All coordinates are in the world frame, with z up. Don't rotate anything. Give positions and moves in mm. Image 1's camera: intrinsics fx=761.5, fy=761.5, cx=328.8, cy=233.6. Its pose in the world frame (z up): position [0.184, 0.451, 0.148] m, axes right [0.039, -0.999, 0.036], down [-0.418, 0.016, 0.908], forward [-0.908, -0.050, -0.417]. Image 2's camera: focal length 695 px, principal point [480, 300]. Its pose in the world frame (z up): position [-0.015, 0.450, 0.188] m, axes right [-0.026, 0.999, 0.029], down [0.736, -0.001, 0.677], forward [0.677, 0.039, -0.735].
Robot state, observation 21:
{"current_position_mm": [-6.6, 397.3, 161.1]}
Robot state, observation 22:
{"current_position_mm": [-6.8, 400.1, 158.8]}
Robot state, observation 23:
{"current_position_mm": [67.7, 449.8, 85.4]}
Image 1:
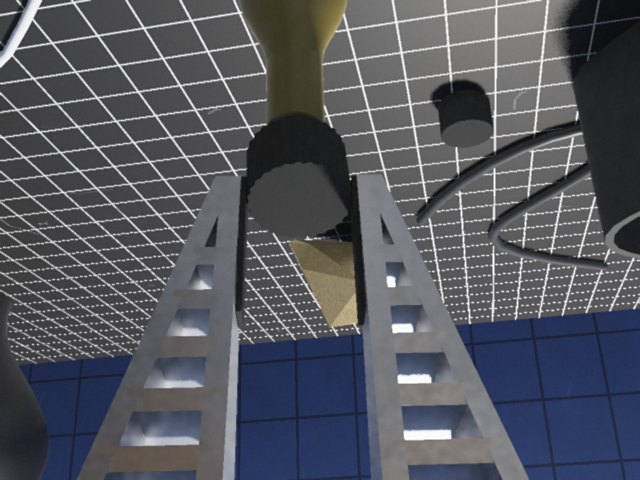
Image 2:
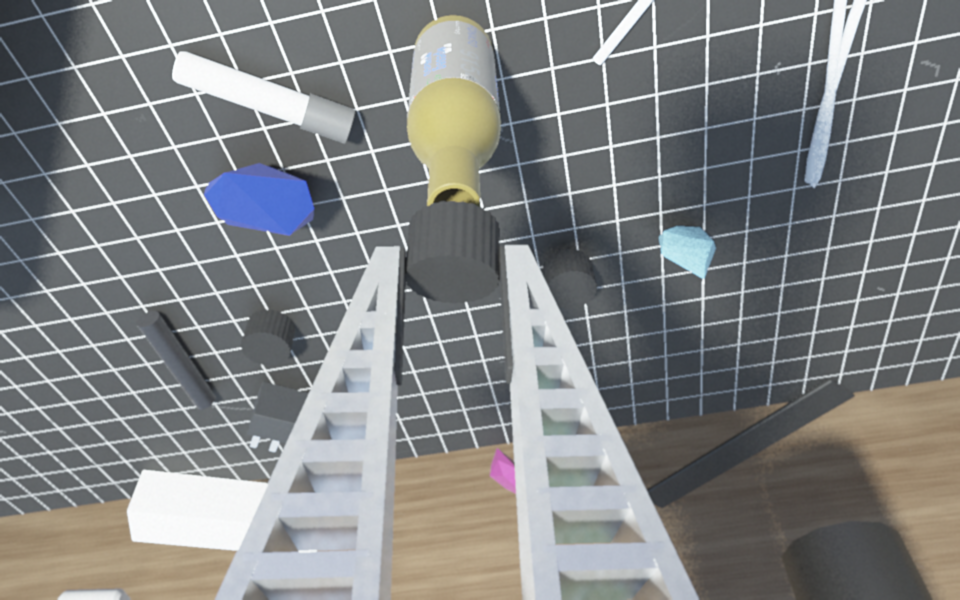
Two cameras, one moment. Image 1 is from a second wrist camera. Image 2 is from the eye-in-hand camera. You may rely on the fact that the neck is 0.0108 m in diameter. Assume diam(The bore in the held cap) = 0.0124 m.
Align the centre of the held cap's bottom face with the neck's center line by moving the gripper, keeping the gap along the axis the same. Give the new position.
[66.8, 449.8, 85.4]
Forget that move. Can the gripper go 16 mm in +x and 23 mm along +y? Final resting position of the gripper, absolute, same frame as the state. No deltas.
[83.7, 472.8, 85.4]
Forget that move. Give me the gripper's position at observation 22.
[-6.8, 400.1, 158.8]
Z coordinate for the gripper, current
85.4
